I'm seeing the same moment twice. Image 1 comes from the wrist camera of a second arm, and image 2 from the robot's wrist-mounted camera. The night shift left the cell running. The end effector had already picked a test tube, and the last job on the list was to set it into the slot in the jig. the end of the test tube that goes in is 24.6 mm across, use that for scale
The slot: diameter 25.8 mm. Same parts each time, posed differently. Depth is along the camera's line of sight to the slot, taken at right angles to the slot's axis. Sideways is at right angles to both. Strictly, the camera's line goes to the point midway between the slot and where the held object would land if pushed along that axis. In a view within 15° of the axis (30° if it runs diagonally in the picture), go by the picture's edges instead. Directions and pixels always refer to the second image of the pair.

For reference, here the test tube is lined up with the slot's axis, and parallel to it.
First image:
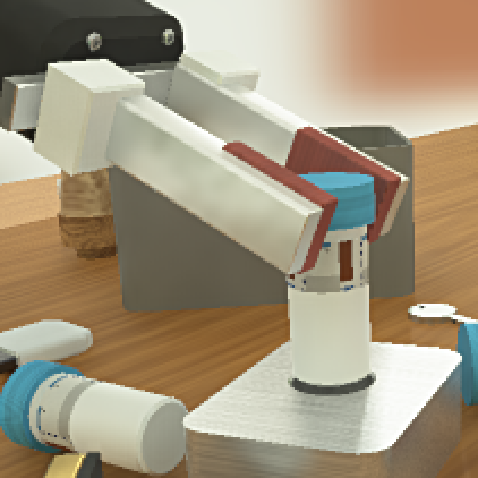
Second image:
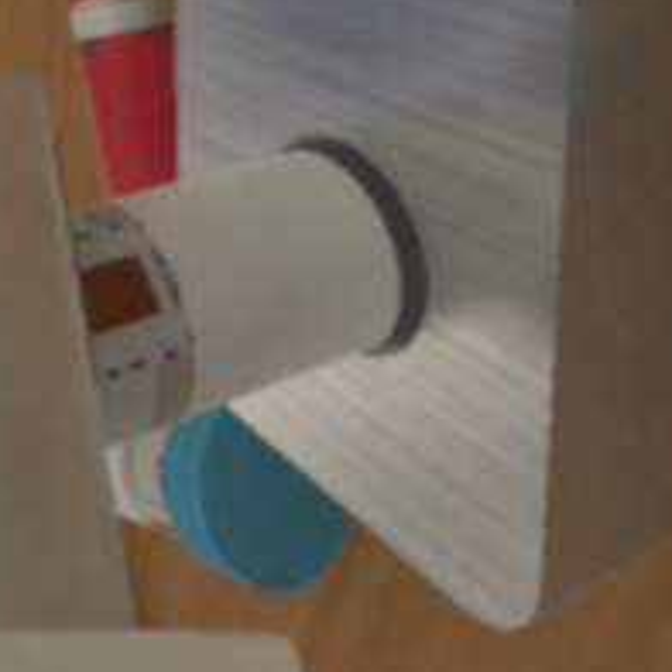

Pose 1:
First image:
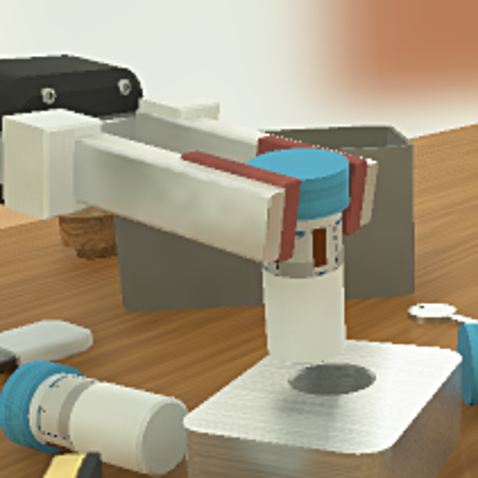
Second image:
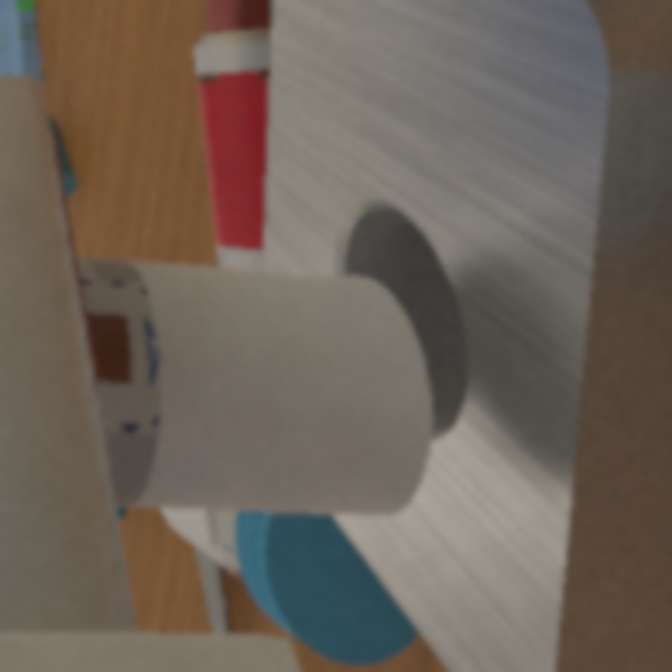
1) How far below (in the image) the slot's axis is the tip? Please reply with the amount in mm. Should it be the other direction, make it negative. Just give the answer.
7.8

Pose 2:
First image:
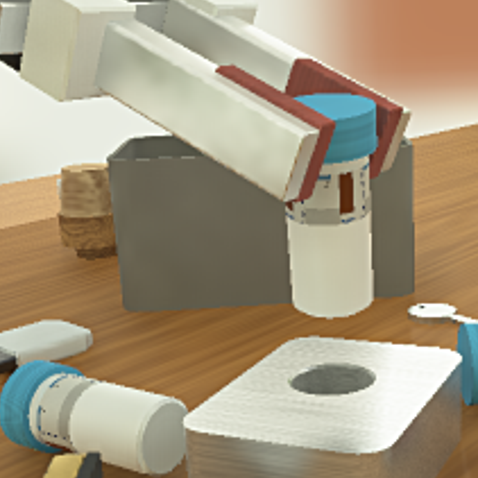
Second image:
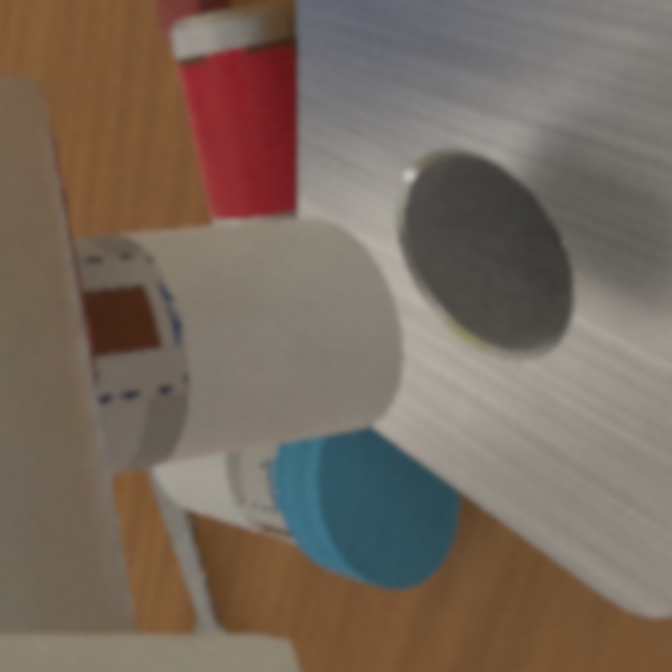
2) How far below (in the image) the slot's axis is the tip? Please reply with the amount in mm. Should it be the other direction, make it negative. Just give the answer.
1.7

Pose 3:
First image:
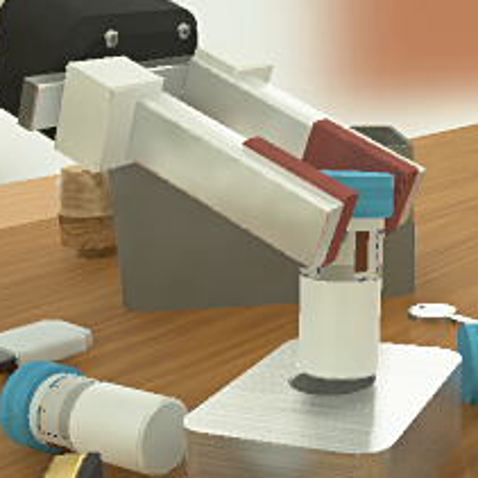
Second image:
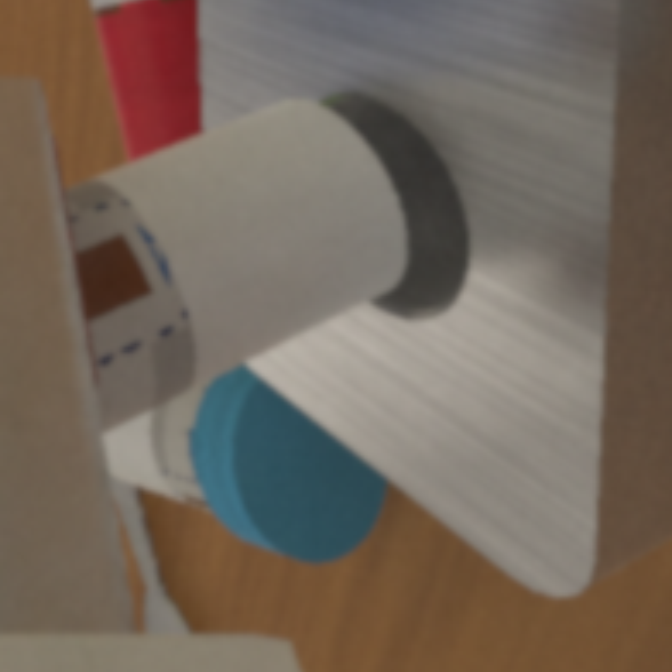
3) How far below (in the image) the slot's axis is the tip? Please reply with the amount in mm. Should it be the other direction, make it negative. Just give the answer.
-2.7
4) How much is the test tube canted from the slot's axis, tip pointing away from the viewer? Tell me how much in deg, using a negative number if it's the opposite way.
-5
